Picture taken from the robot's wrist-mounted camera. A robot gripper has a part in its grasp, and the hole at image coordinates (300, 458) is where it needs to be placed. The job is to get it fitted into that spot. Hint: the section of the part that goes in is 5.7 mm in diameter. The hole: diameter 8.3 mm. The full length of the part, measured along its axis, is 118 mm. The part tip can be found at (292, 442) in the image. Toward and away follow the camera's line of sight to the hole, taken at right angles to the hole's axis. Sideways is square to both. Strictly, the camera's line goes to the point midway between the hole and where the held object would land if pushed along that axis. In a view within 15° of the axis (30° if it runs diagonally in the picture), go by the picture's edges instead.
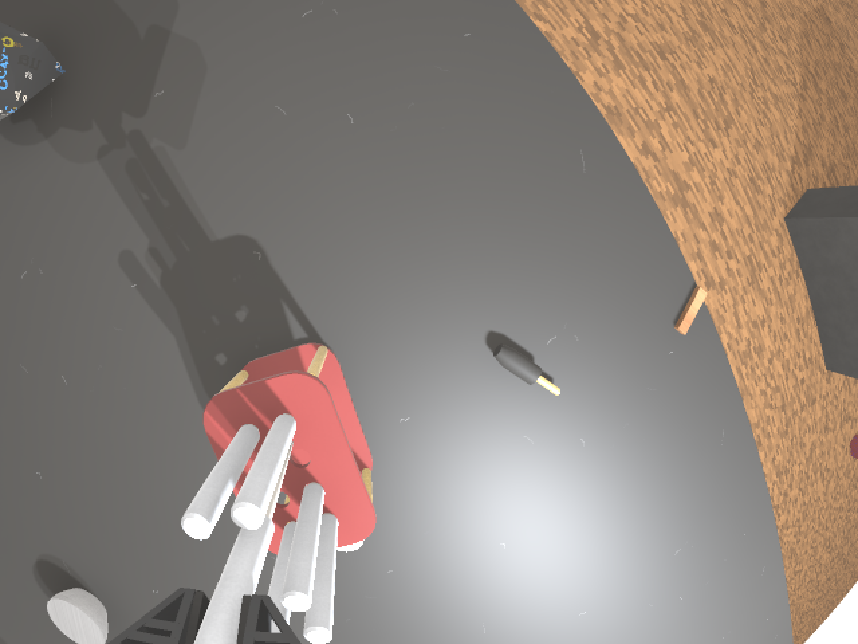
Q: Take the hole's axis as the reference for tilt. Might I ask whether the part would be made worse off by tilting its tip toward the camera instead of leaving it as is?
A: Yes
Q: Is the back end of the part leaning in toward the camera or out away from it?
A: away
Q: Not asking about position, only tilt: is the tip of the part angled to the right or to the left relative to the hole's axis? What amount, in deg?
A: 1° right
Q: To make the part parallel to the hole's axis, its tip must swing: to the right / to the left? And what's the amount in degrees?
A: 1° left
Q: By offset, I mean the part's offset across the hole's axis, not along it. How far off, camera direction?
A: 5.5 mm too close to the camera.
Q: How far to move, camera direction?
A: 5.5 mm away from the camera.
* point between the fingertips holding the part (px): (229, 602)
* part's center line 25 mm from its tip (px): (279, 474)
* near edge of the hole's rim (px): (303, 449)
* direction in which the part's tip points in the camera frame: [-0.11, -0.17, 0.98]
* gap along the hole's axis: 0.02 cm
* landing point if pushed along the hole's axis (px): (292, 442)
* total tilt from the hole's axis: 2°
